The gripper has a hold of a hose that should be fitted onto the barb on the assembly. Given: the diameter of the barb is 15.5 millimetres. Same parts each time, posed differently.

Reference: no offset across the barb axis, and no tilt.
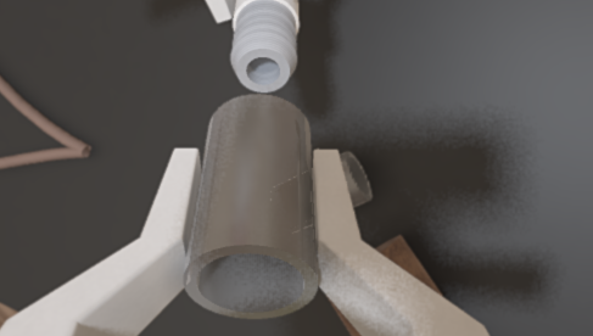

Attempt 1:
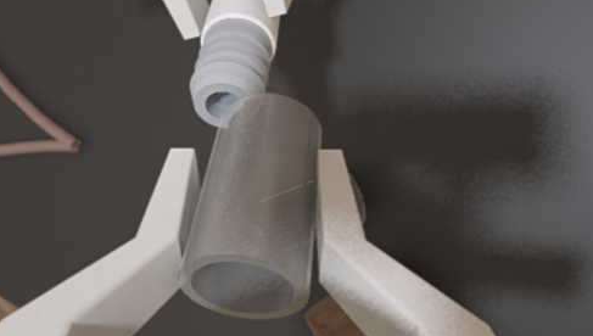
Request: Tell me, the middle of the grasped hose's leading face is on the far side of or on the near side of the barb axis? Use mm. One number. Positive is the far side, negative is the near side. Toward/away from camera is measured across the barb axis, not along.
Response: 1.3
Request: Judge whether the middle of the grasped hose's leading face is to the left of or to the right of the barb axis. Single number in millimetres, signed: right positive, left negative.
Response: 9.7

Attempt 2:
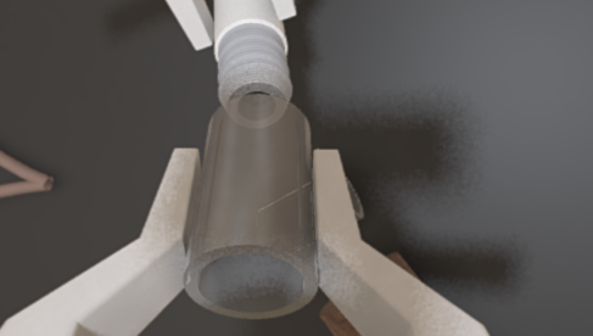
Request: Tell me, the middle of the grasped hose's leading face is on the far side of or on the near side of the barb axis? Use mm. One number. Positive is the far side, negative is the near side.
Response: 1.7
